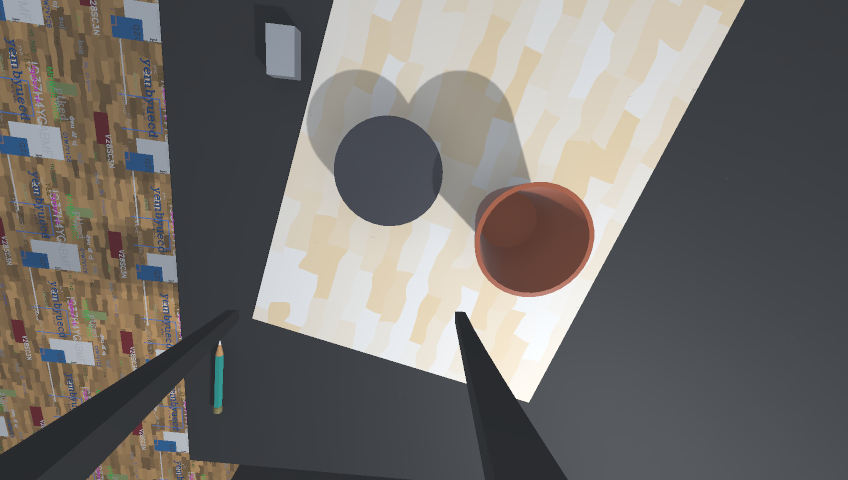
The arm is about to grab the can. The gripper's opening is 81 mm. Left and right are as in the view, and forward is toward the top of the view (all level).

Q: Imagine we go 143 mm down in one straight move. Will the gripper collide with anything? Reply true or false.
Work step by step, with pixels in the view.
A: Path of the gripper's tip: (347, 315) to (384, 226)
Height above the table: 188 mm to 45 mm
Nothing is in the way.
Answer: false
